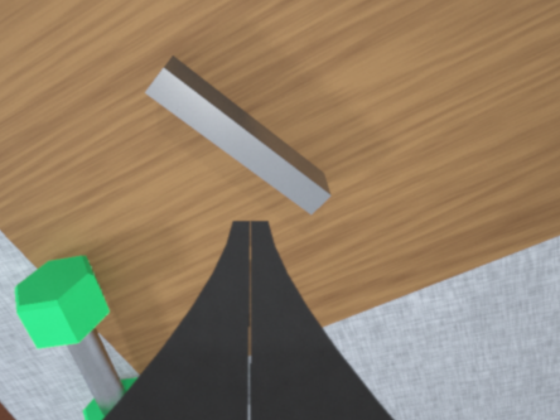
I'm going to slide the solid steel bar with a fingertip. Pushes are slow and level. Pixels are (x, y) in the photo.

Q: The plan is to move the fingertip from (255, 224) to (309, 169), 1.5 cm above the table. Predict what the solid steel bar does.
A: It slides, and turns counterclockwise by about 20° (seen from above).
